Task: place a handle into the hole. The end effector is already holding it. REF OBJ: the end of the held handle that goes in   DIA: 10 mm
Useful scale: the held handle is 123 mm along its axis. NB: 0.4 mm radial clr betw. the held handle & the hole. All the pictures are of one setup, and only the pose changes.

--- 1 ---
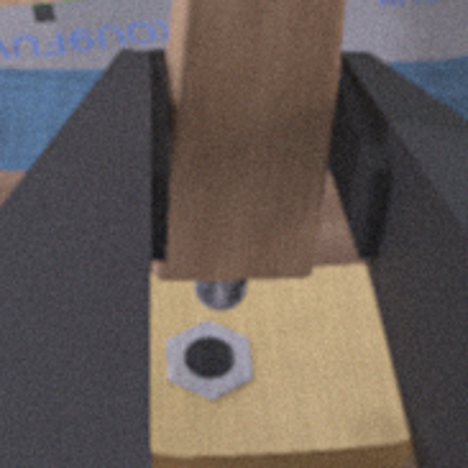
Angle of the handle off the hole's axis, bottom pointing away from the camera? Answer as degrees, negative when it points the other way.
0.0
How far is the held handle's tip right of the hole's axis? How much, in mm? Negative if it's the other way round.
0.3
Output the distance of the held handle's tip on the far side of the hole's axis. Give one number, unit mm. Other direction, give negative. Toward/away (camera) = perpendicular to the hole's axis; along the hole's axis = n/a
0.3
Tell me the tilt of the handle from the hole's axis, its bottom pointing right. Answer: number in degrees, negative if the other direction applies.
-0.1

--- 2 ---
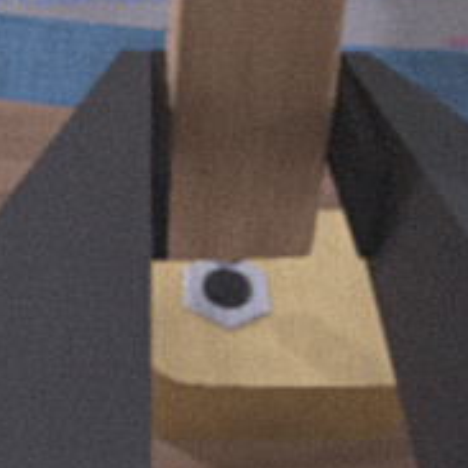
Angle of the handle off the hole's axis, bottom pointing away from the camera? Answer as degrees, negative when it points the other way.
15.1
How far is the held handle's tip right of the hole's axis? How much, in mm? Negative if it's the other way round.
-2.9
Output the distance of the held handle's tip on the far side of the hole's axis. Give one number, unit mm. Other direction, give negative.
0.6
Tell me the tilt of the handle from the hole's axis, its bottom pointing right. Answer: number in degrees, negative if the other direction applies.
5.0

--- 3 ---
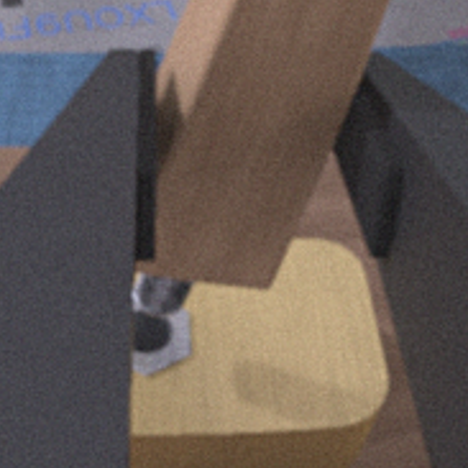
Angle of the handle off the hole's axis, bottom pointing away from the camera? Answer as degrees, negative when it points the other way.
-2.6
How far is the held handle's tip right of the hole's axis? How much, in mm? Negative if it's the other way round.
2.2
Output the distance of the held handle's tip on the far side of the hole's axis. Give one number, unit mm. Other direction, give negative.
-0.6
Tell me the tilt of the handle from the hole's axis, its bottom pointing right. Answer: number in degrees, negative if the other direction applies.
-13.6

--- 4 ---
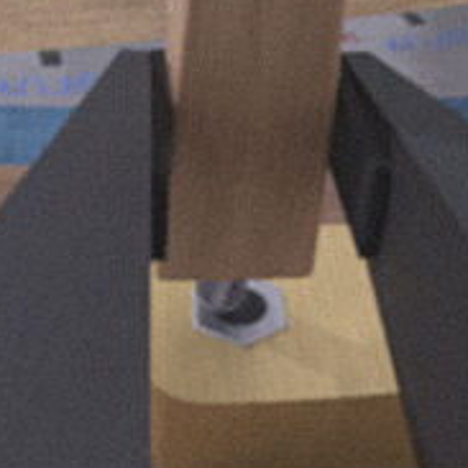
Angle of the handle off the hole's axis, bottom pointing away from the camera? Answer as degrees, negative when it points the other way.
9.5
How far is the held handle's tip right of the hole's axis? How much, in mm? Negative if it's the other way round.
-3.9
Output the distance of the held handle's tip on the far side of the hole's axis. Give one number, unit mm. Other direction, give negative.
0.8
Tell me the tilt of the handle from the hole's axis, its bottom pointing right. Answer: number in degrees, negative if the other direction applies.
-1.2
